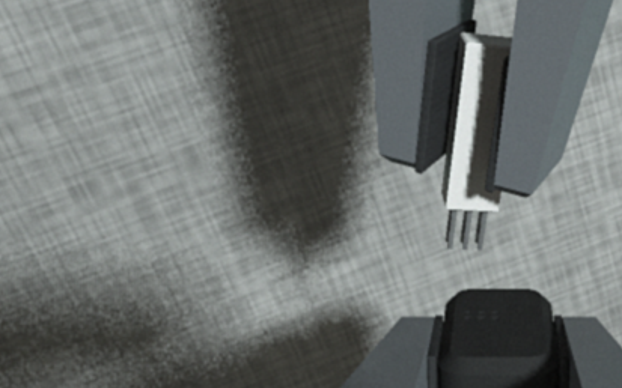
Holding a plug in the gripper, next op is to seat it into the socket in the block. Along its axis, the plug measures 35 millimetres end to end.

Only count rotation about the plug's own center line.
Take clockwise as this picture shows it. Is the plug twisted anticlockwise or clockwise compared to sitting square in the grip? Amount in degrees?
anticlockwise, 29 degrees
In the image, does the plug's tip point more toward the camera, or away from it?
away
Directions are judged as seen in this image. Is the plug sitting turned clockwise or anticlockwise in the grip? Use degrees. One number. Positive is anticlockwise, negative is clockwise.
+29
